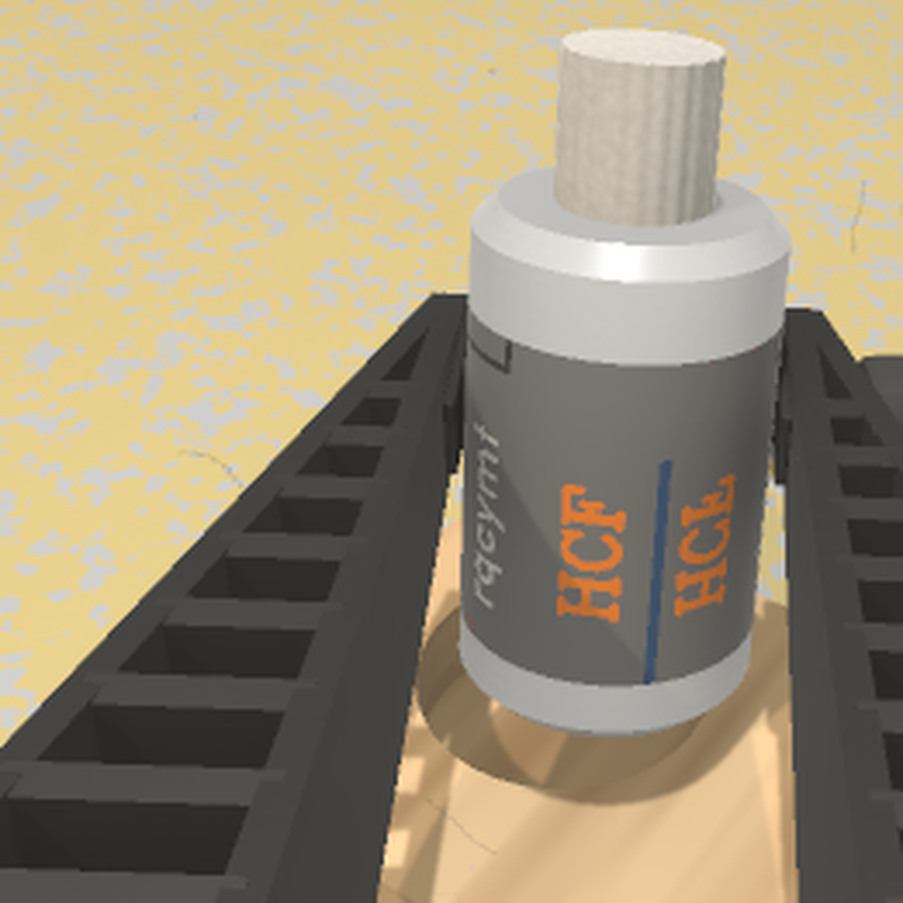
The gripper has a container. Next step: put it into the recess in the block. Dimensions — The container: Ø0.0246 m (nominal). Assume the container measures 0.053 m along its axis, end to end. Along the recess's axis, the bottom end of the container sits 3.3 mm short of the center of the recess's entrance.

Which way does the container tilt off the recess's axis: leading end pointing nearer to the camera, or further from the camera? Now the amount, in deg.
nearer, 11 deg
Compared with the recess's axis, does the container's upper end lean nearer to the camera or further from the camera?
further
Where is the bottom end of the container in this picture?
(604, 663)
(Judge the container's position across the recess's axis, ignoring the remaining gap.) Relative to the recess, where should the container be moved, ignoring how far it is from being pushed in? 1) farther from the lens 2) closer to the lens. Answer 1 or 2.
1
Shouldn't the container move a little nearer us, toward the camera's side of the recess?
No
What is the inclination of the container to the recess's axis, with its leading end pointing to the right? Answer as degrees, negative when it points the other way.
-2
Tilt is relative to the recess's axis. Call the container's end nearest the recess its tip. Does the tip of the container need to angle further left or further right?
Further right
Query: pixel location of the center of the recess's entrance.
(565, 671)
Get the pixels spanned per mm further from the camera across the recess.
8.4
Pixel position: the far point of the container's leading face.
(602, 598)
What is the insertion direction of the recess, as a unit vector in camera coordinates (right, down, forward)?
[-0.05, 0.85, 0.53]
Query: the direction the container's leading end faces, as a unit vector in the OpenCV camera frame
[-0.08, 0.93, 0.35]
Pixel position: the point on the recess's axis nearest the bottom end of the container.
(565, 644)
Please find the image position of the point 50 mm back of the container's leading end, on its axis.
(640, 91)
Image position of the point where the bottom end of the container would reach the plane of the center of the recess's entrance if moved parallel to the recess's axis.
(603, 690)
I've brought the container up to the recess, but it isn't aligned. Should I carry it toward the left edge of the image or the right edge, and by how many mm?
The left edge, 3.3 mm
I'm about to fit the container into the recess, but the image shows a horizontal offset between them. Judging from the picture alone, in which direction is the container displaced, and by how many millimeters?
Right, 3.3 mm.
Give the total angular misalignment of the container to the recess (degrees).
12 deg
